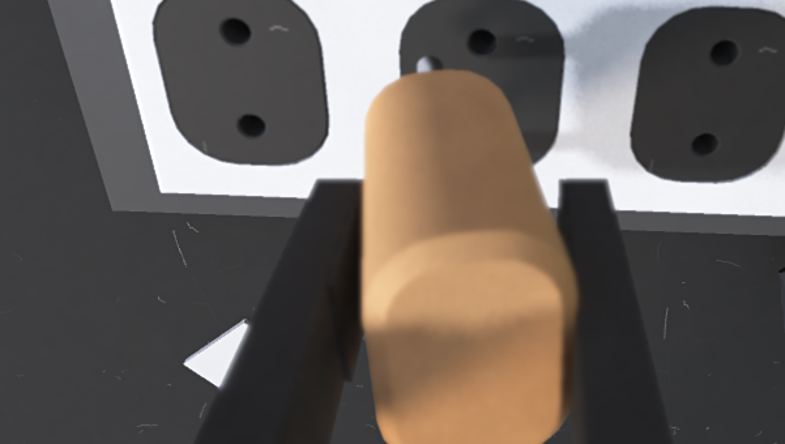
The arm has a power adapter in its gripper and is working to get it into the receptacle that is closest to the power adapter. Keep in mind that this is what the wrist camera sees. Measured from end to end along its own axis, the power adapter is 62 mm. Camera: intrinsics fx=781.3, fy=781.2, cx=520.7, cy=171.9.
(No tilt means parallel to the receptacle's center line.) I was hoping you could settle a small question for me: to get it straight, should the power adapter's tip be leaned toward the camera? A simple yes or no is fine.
Yes

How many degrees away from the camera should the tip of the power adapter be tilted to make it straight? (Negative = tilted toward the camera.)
-6°

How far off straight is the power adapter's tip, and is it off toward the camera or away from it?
6°, away from the camera

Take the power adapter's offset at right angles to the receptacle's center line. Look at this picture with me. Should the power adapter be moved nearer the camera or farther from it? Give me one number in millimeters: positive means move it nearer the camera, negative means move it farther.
+1.9 mm

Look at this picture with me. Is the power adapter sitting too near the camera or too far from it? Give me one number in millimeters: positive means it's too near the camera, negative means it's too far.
-1.9 mm

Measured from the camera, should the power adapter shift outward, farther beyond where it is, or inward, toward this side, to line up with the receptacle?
Inward

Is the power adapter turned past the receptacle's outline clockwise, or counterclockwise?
counterclockwise

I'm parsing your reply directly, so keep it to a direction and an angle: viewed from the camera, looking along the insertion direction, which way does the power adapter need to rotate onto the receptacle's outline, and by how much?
clockwise 3°

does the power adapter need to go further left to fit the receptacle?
no

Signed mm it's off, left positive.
7.7 mm

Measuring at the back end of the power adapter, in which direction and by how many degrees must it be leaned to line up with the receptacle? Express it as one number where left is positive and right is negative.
+9°

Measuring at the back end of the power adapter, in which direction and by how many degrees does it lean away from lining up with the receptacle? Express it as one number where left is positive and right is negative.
-9°

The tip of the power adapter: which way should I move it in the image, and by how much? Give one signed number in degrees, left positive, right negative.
-9°
